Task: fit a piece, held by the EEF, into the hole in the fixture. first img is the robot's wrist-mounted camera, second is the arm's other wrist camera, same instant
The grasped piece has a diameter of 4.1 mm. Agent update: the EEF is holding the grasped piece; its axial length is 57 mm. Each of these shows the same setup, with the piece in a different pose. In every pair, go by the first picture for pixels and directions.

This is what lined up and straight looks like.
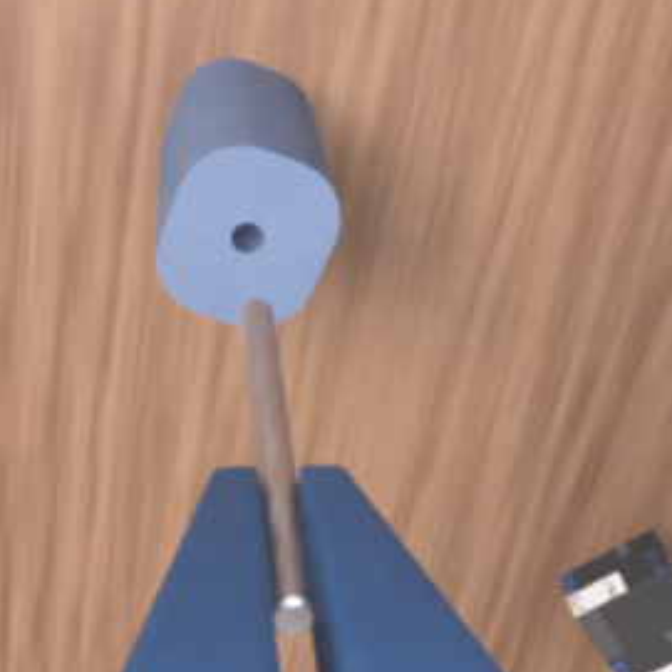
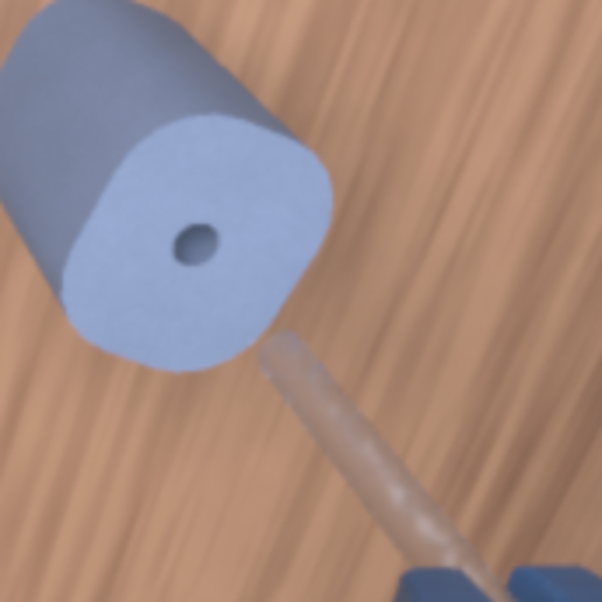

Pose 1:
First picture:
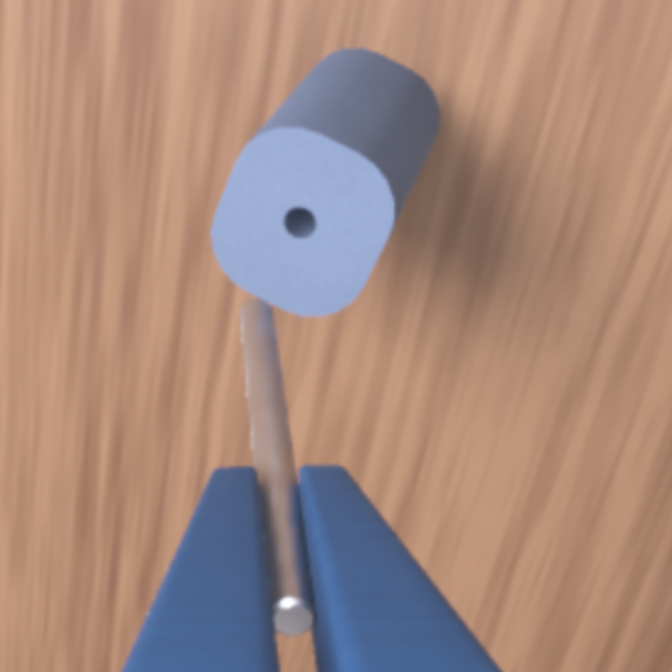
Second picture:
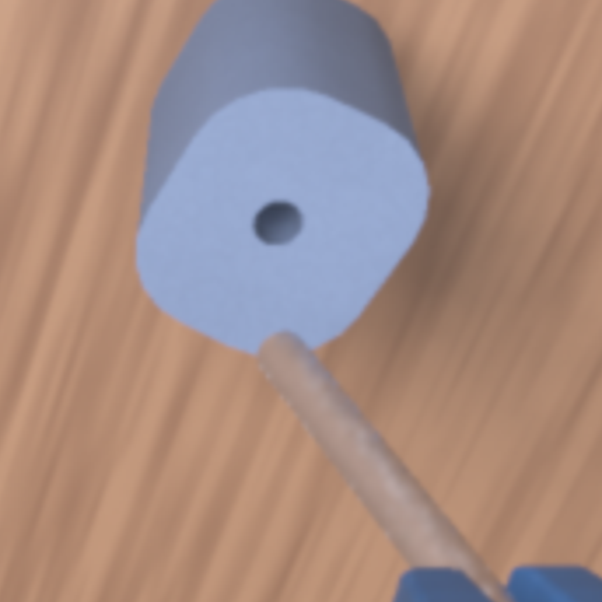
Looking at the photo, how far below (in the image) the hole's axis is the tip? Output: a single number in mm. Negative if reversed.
2.9

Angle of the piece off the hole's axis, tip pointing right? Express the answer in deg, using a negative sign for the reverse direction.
-18
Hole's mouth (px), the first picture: (300, 222)

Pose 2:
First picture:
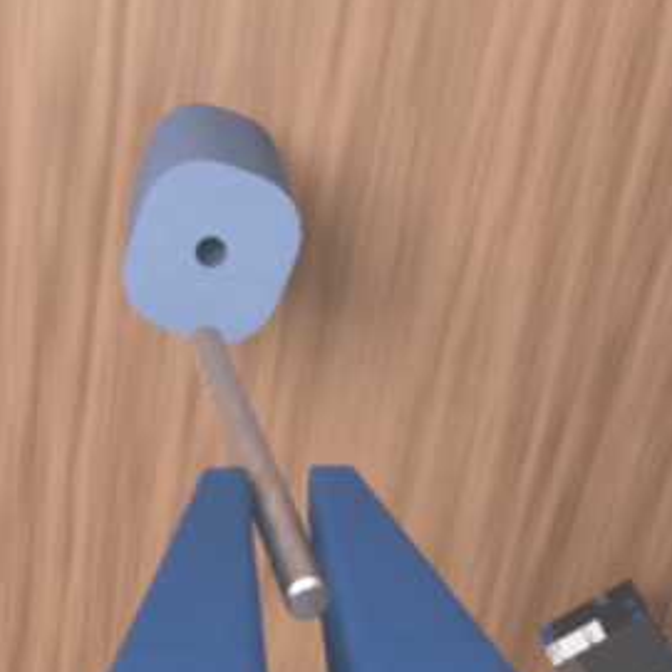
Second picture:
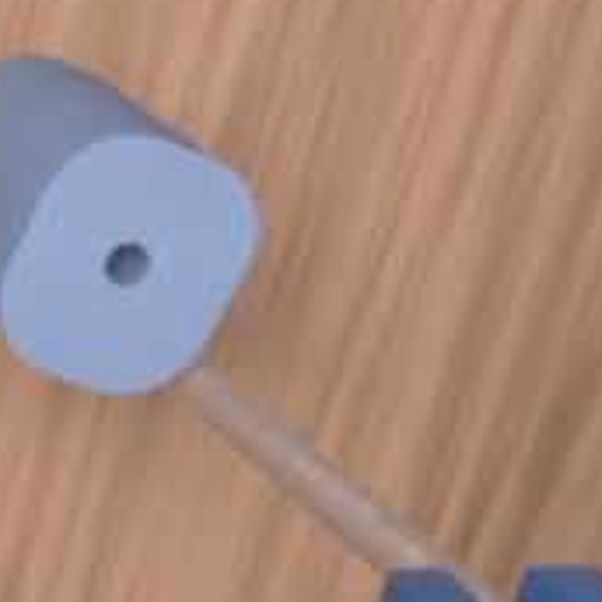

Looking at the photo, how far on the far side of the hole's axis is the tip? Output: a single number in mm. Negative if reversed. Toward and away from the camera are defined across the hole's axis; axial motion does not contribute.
2.6

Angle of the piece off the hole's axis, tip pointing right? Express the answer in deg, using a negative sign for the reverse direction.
-8
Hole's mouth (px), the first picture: (211, 252)
